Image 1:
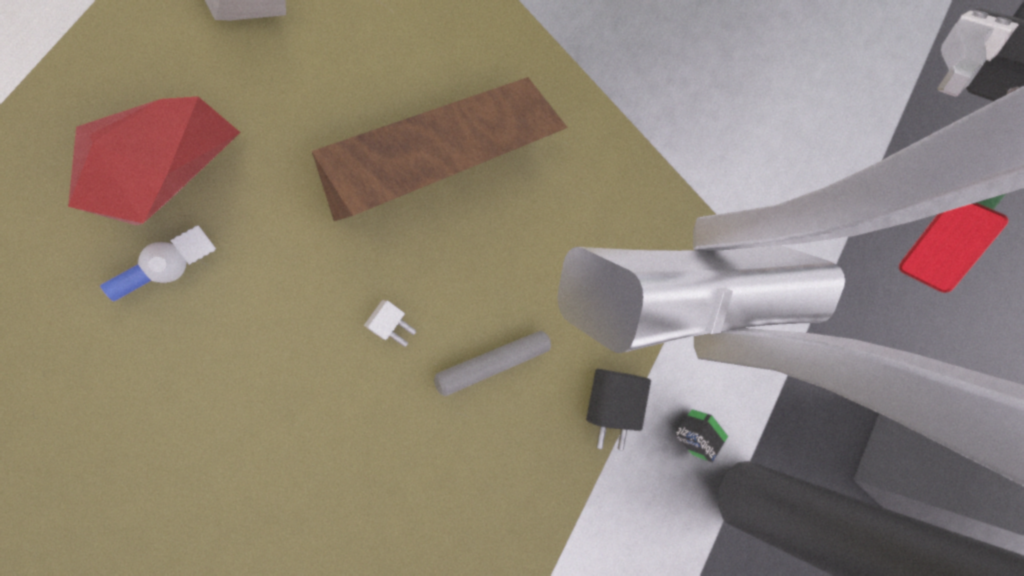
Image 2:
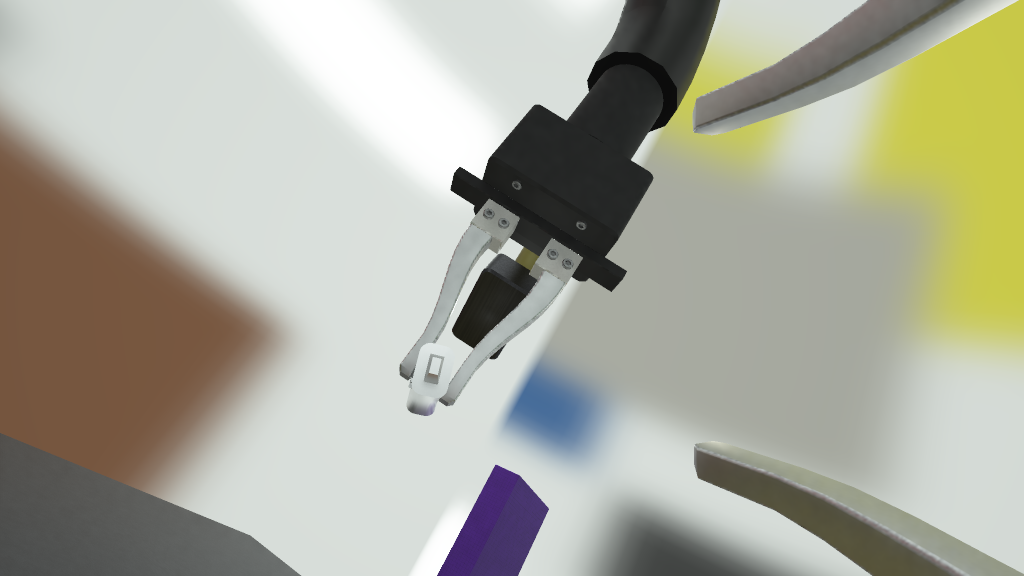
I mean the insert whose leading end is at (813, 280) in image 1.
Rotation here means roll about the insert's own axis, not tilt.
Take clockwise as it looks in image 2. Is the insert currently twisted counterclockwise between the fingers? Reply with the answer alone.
Yes
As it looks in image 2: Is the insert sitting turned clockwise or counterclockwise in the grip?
Counterclockwise
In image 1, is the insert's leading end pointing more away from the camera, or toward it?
Away
